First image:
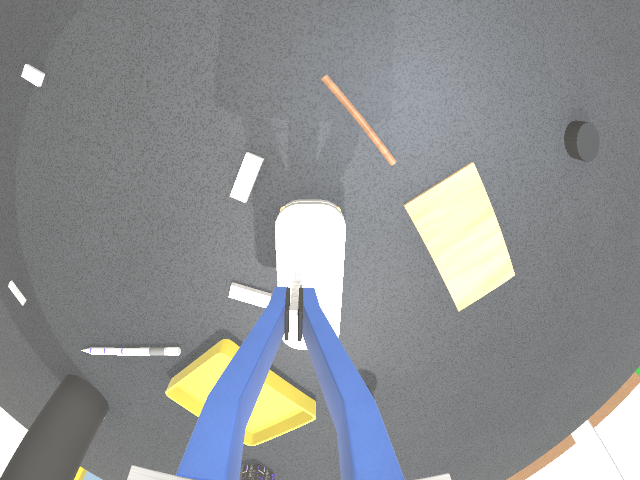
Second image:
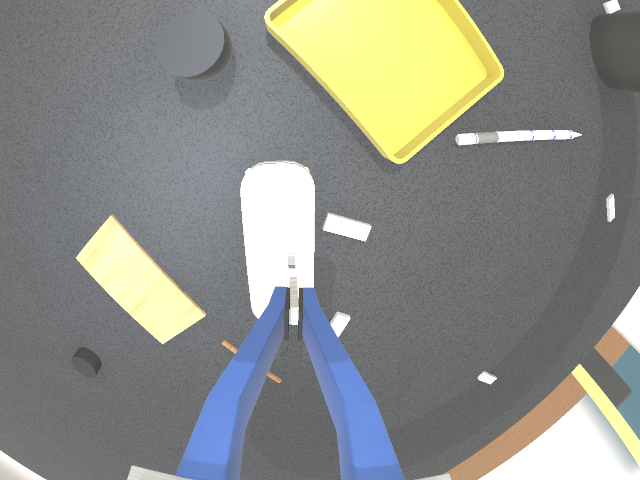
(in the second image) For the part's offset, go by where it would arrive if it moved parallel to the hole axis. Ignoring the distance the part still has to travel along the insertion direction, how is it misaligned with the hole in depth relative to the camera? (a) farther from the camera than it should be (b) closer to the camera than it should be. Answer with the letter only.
a
